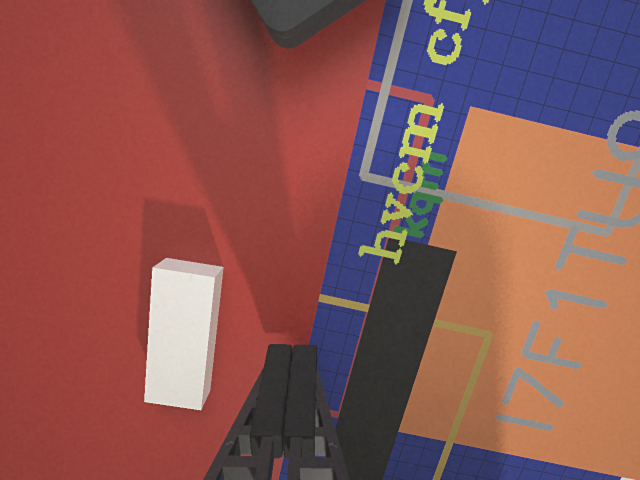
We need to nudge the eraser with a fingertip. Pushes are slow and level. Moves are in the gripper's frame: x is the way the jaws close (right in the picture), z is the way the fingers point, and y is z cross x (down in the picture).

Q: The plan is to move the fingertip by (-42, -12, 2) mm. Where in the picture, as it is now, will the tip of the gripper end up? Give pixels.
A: (171, 321)

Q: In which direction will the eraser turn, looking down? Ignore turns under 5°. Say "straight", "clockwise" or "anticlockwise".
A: anticlockwise
